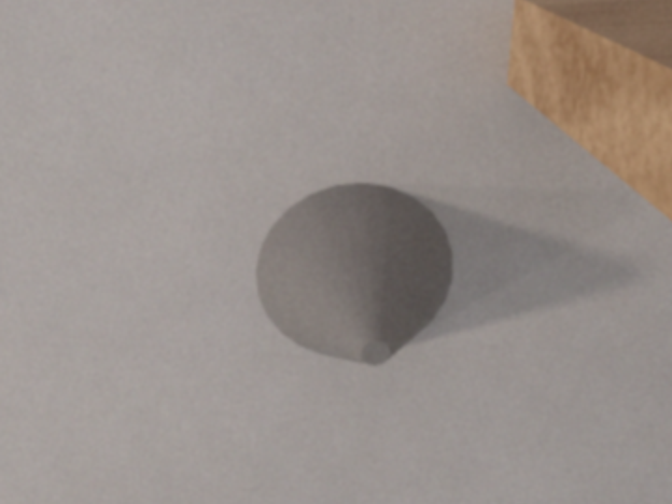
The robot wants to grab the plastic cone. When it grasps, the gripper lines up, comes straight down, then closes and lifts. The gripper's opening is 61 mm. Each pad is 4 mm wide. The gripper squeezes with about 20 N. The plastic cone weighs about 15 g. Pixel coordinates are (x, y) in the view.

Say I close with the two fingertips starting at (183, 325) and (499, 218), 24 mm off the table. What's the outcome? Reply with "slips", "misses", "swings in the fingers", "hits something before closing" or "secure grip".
misses
